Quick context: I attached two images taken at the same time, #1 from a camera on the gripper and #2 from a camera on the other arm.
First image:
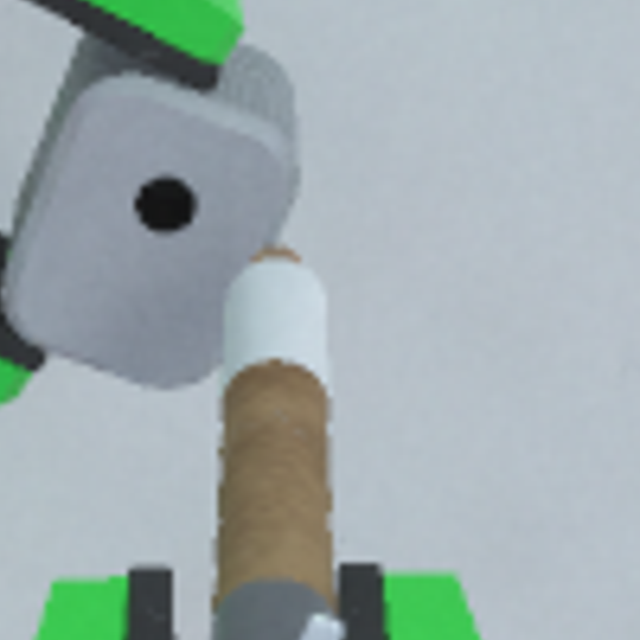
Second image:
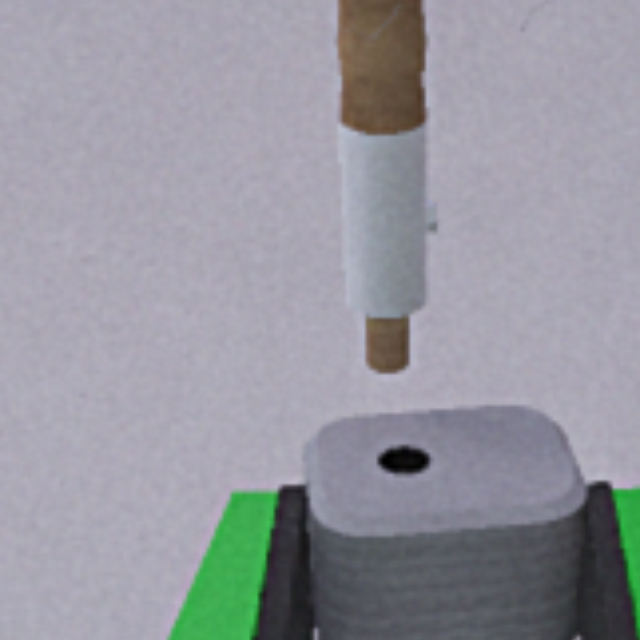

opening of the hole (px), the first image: (166, 205)
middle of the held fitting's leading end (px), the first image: (276, 268)
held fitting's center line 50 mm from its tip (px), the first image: (273, 625)
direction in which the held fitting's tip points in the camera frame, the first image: [0.03, -0.47, 0.88]
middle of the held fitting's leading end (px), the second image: (388, 362)
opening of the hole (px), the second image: (404, 460)
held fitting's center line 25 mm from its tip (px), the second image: (382, 90)
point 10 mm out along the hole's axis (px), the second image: (403, 357)
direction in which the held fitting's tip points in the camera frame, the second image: [0.01, 0.82, 0.58]
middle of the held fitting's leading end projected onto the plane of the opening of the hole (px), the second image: (389, 408)
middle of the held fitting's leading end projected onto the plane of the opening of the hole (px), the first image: (275, 242)
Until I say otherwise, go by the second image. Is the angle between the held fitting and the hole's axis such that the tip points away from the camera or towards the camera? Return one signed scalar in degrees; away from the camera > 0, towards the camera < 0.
1
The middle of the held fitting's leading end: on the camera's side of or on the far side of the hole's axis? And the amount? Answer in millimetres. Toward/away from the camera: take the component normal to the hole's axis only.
far side, 8 mm
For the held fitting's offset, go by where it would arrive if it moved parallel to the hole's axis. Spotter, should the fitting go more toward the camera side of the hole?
Yes
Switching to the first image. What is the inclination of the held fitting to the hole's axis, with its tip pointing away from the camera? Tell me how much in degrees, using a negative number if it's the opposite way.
1
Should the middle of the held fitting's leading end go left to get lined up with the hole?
yes
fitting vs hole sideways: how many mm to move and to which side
8 mm, left
